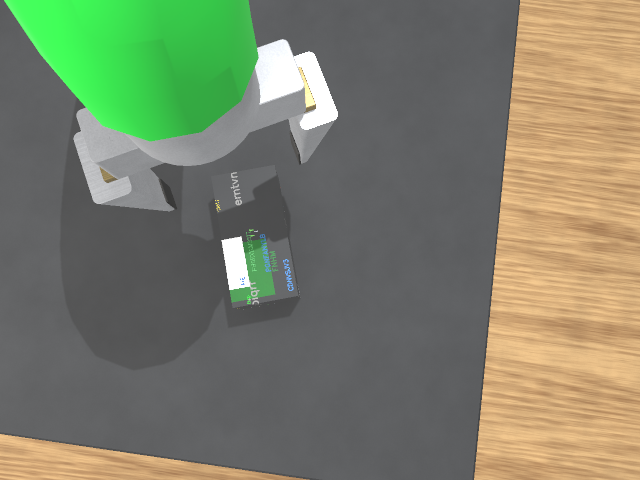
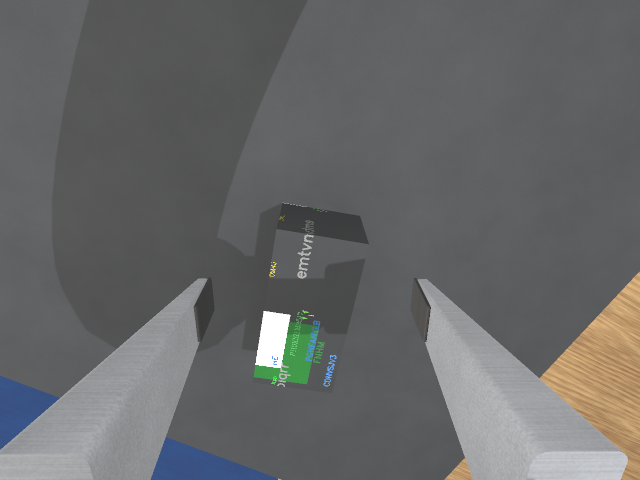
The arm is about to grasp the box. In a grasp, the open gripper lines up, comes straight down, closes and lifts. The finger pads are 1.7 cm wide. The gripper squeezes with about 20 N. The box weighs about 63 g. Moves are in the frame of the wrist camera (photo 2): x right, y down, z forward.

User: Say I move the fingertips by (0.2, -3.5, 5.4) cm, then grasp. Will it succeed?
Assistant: Yes.

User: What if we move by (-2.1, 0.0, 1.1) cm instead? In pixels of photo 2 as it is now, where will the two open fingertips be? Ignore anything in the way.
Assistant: (176, 290) and (364, 291)

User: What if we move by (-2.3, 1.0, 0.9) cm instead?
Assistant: (170, 311) and (360, 311)

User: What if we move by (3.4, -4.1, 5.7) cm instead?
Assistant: (294, 212) and (446, 213)

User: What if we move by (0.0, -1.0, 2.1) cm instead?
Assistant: (223, 269) and (402, 269)
